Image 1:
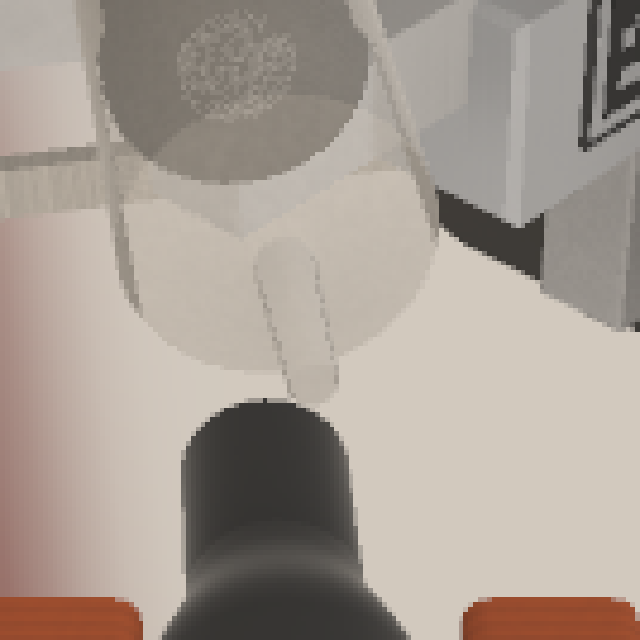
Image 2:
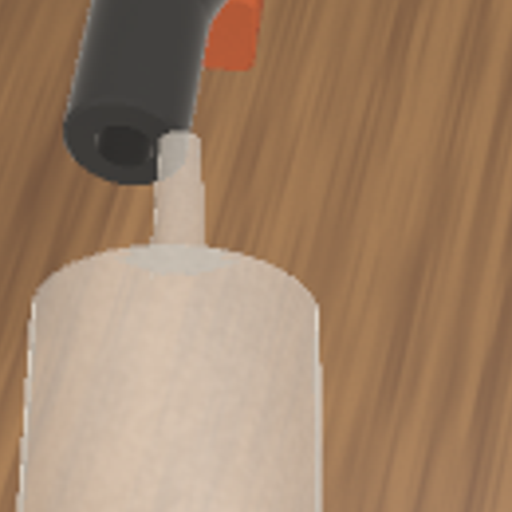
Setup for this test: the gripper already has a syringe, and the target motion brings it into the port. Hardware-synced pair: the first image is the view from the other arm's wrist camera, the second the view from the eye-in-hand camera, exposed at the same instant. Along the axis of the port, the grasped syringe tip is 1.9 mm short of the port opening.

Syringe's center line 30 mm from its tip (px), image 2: (170, 486)
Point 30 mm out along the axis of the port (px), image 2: (61, 457)

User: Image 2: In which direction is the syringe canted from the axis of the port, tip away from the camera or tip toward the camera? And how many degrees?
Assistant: Toward, 4°

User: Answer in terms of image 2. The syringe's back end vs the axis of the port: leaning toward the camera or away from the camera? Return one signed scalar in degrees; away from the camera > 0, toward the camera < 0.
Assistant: +4
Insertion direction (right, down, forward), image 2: [0.14, -0.91, 0.39]

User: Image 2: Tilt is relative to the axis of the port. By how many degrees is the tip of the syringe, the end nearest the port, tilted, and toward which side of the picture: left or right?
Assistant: 7° to the left

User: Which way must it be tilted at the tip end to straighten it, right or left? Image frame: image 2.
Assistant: right
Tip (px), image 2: (180, 144)
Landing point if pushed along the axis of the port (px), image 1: (315, 398)

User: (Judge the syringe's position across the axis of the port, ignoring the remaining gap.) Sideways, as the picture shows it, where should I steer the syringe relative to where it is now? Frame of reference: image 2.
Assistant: Further left

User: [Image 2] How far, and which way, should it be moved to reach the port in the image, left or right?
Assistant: 4.6 mm left

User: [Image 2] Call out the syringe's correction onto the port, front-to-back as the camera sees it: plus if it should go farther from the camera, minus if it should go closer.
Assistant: +4.0 mm

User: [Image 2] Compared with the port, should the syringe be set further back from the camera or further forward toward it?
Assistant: Further back
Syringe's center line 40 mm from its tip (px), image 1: (234, 60)
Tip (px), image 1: (313, 383)
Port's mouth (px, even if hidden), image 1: (264, 468)
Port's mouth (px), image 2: (123, 146)
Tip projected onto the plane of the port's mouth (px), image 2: (183, 126)
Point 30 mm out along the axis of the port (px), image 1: (246, 250)
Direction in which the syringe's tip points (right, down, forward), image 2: [0.03, -0.95, 0.31]

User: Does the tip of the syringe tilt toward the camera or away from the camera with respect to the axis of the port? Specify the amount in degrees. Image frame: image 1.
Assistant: Away, 7°

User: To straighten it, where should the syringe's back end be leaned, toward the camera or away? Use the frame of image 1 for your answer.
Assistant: It should be leaned away from the camera.

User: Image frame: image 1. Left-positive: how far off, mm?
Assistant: -3.7 mm

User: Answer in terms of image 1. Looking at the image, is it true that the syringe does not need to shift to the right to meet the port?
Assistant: Yes
